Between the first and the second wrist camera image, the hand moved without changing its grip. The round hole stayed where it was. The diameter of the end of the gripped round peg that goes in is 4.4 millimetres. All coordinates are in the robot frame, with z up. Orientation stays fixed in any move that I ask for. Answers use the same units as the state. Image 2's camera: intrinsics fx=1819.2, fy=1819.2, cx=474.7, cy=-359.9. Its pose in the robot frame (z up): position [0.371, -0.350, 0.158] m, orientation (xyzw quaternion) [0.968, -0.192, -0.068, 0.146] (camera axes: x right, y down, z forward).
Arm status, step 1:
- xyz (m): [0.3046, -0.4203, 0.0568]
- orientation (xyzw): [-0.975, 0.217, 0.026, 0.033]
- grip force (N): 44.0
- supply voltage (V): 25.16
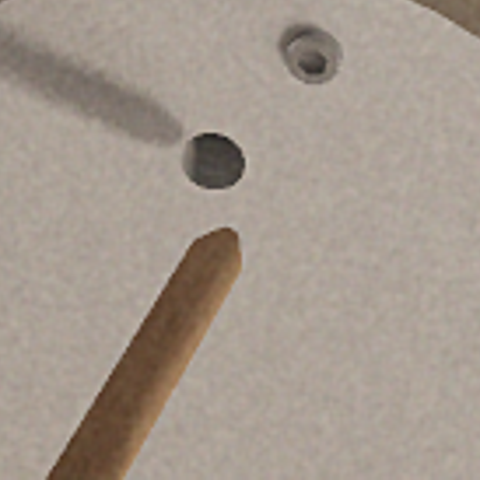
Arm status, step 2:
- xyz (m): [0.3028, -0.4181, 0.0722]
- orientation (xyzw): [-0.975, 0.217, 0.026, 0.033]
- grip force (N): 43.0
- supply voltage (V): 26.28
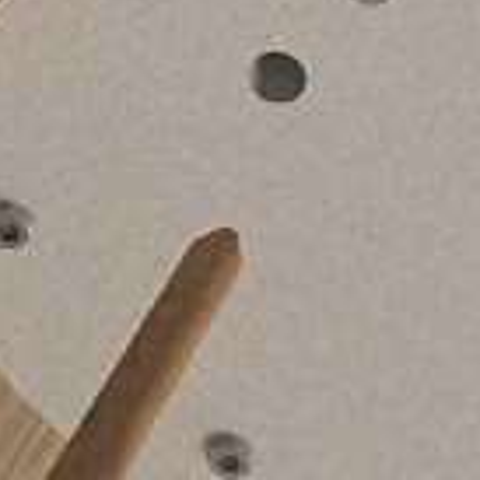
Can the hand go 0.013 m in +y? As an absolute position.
[0.3028, -0.4051, 0.0722]
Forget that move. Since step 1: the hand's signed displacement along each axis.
[-0.0018, 0.0022, 0.0154]
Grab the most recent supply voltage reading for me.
26.28 V
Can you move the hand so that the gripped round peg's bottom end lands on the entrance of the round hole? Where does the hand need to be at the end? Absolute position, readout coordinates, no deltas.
[0.3025, -0.4180, 0.0486]
